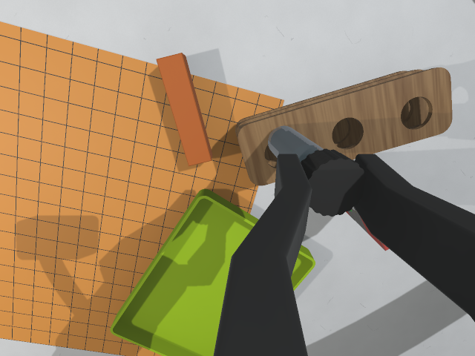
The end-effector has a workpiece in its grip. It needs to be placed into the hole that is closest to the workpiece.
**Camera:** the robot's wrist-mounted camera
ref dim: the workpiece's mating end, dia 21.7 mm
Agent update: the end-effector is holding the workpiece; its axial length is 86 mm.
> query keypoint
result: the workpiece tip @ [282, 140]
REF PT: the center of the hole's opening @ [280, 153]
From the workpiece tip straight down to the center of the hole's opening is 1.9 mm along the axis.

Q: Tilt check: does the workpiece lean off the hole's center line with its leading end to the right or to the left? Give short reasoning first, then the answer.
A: Leading end at [282, 140]
50 mm back along its center line: [306, 162]
If it were straight, that would be at [301, 157]
The difference has a component of 5.5 px to the right
At about 1.81 px/mm, that's 5.5 / 1.81 = 3.0 mm
Its tail end leans asin(3.0 / 50) = 3° that way, so its leading end points to the left
Final answer: Left
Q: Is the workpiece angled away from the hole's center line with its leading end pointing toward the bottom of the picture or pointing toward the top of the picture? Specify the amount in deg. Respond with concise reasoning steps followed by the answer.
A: Leading end at [282, 140]
50 mm back along its center line: [306, 162]
If it were straight, that would be at [301, 157]
The difference has a component of 5.4 px toward the bottom of the picture
At about 1.79 px/mm, that's 5.4 / 1.79 = 3.0 mm
Its tail end leans asin(3.0 / 50) = 3° that way, so its leading end points toward the top of the picture
Final answer: 3 degrees up
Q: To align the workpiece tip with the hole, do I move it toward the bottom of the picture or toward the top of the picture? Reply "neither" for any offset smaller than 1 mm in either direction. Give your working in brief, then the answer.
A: Leading end at [282, 140], hole at [280, 153]
Gap along the axis ≈ 1.9 mm
Pushed straight in, it lands at [282, 140]
Its miss has a component of 13.4 px toward the top of the picture
Scale that way ≈ 1.36 px/mm
Offset = 13.4 / 1.36 = 9.9 mm
Final answer: Down
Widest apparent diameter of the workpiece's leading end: 28 px
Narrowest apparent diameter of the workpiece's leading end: 25 px
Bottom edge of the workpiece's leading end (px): [281, 153]
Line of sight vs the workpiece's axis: 21 degrees
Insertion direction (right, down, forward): [-0.05, -0.31, 0.95]
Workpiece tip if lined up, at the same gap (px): [280, 154]
